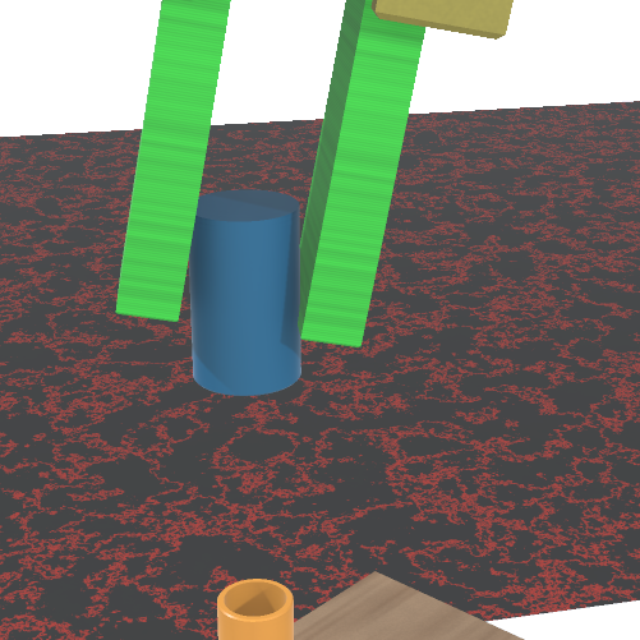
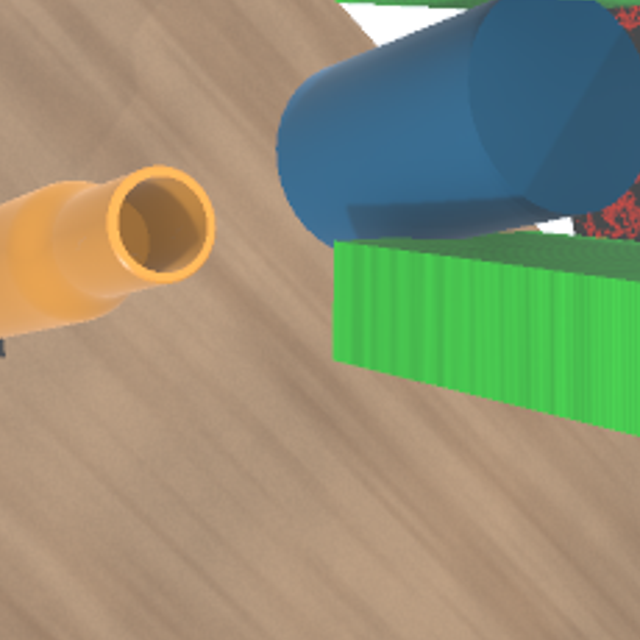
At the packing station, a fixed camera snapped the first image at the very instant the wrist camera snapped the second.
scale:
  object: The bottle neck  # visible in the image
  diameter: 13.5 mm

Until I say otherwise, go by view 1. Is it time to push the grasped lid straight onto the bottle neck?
Yes. It's lined up and straight, so push it straight on.
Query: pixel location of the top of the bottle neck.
(255, 598)
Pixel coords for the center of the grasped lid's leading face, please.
(247, 374)
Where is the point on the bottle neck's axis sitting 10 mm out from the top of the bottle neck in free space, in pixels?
(254, 549)
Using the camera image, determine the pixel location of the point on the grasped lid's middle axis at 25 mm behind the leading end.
(243, 230)
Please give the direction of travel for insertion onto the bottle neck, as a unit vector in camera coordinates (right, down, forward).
[0.00, 0.94, 0.34]
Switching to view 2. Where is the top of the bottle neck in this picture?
(163, 224)
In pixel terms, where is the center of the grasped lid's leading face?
(360, 159)
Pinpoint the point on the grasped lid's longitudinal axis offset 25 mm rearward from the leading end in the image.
(529, 108)
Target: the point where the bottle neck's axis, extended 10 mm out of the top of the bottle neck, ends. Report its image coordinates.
(202, 212)
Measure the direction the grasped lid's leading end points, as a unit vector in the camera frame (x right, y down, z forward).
[-0.54, 0.19, 0.82]
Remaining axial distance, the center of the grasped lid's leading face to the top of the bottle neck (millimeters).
43.0 mm
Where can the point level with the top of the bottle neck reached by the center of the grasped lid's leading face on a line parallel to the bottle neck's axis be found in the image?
(163, 220)
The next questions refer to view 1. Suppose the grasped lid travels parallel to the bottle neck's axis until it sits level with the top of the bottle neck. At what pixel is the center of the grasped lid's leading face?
(252, 598)
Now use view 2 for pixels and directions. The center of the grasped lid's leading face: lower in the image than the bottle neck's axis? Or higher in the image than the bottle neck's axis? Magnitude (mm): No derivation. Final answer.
Higher, 0.4 mm
